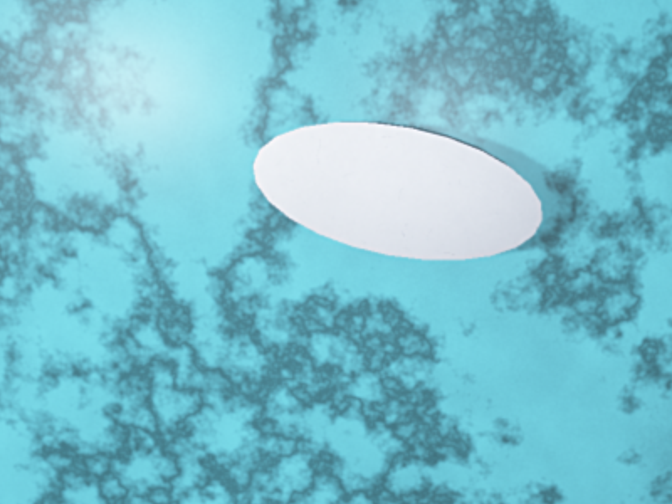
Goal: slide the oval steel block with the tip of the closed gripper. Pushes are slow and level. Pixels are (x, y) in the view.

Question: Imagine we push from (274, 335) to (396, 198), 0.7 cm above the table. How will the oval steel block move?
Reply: It slides along with almost no turn.
